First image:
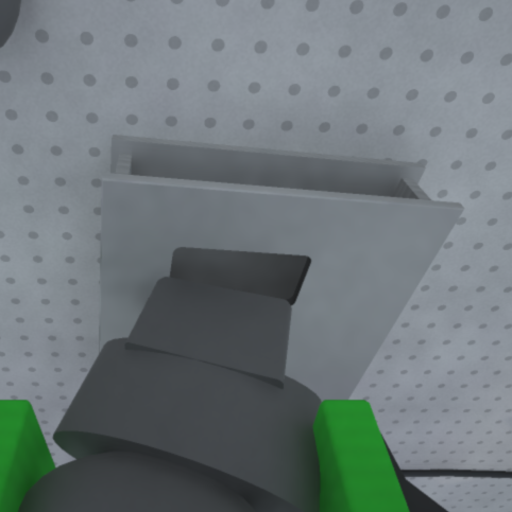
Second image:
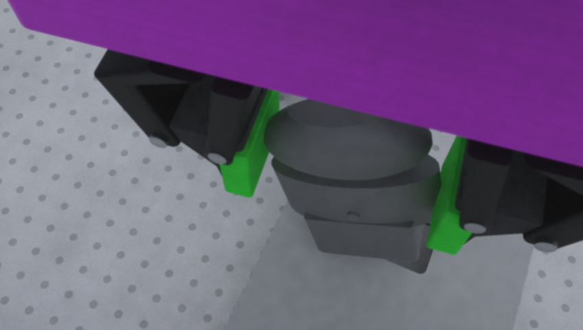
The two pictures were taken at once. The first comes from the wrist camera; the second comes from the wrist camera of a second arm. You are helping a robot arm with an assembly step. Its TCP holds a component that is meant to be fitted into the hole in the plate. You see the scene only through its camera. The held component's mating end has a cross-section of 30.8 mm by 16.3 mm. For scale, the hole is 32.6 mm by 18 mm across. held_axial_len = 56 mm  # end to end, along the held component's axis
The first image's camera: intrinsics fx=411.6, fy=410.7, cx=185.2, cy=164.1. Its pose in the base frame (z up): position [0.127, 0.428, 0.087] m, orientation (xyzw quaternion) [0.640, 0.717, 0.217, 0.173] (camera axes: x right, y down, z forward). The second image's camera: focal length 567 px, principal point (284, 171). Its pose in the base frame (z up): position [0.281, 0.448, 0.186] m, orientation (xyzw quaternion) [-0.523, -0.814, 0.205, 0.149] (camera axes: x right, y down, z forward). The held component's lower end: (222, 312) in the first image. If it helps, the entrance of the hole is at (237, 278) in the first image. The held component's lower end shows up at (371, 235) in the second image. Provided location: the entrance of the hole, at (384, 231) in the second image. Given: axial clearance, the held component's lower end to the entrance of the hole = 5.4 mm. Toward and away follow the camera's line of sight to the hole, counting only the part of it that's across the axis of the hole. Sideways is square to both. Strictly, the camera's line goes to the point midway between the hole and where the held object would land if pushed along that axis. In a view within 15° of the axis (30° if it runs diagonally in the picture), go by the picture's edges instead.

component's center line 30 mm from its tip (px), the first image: (184, 442)
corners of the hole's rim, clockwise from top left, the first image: (173, 246), (313, 256), (293, 307), (166, 300)
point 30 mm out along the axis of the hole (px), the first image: (260, 407)
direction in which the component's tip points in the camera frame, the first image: [0.30, -0.45, 0.84]
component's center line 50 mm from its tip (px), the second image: (340, 128)
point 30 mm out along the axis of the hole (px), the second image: (403, 187)
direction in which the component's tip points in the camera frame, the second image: [0.27, 0.60, 0.75]
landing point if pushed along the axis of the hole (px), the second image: (368, 241)
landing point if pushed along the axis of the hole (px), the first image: (220, 293)
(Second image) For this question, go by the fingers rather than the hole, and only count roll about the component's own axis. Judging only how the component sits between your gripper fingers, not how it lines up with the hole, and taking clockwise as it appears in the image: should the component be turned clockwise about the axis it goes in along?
Yes
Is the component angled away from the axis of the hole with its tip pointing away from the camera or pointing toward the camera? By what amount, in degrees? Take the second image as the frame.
toward, 1°
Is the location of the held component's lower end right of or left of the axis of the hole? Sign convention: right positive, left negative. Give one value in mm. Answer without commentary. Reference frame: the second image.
-3
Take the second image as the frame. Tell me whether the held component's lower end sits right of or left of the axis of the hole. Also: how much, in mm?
left, 3 mm
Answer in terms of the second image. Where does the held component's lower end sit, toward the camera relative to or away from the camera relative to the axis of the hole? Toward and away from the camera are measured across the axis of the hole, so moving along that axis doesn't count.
toward
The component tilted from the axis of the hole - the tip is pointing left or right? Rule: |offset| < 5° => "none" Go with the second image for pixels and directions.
right
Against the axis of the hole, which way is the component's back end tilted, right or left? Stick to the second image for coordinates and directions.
left
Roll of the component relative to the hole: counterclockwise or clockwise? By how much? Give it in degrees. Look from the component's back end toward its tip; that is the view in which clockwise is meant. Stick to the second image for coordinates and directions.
counterclockwise, 10°
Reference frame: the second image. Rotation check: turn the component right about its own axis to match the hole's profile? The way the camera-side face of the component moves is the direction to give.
no
